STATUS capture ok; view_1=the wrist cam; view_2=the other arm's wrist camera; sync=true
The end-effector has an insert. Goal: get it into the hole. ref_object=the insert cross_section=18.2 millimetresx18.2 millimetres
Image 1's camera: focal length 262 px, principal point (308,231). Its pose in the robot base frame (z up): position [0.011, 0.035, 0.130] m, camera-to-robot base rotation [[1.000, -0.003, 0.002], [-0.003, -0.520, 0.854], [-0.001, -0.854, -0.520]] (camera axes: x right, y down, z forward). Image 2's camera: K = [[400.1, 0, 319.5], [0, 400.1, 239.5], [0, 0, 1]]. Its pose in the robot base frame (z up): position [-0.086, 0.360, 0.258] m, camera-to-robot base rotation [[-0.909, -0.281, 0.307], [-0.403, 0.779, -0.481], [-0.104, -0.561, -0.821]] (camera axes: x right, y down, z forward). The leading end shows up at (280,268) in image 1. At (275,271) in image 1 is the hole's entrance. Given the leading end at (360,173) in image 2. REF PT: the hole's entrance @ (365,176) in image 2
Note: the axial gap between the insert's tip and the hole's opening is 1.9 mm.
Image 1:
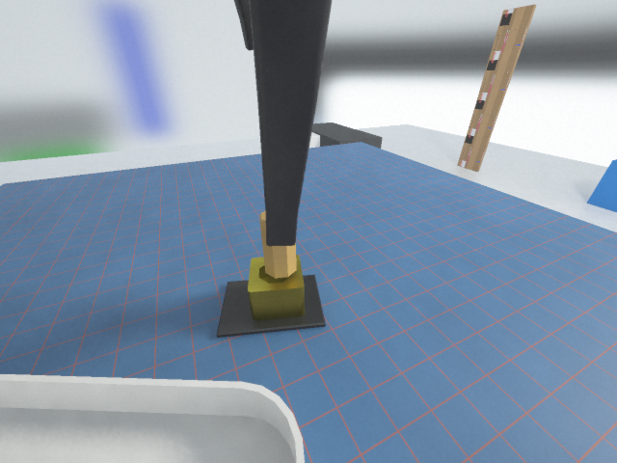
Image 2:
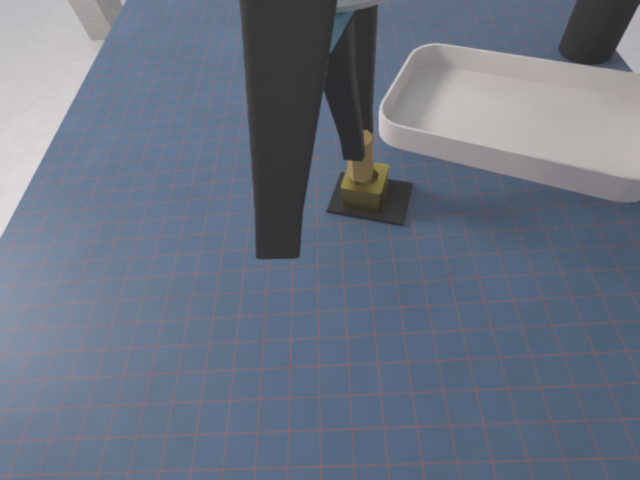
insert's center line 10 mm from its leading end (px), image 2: (360,164)
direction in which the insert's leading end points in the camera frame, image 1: [0.00, 0.85, 0.52]
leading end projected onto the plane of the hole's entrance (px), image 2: (361,175)
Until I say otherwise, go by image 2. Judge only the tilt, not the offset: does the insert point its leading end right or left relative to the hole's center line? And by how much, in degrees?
0°
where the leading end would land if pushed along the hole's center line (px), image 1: (281,270)
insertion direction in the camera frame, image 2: [0.10, 0.56, 0.82]
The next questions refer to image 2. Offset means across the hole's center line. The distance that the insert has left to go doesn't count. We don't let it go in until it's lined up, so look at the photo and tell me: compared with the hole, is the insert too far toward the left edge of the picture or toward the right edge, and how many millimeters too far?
Toward the left edge, 3.2 mm
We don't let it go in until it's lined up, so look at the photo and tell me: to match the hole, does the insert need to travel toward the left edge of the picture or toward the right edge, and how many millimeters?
Toward the right edge, 3.2 mm
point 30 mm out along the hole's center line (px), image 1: (272,228)
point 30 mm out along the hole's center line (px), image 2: (364,147)
